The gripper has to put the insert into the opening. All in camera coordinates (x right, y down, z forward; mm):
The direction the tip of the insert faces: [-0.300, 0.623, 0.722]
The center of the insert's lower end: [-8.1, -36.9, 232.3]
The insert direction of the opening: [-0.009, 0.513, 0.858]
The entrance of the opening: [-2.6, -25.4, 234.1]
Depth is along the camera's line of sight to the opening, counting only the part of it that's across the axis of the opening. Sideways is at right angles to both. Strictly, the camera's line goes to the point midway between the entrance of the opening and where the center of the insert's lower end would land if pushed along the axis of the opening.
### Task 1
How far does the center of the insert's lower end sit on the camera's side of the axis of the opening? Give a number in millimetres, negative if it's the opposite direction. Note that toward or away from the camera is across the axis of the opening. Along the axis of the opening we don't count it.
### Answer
-9

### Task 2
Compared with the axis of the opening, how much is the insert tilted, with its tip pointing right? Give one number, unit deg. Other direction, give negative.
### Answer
-17

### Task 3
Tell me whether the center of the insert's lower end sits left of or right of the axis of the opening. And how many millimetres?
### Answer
left, 5 mm

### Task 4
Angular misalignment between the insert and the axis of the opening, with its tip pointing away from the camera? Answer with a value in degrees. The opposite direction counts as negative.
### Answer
-9
